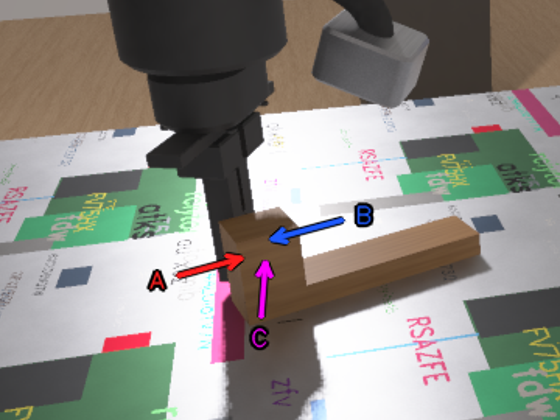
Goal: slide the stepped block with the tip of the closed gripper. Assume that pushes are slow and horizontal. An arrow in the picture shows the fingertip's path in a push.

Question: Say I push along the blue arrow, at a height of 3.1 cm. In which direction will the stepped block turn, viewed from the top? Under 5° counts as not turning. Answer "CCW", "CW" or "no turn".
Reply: no turn
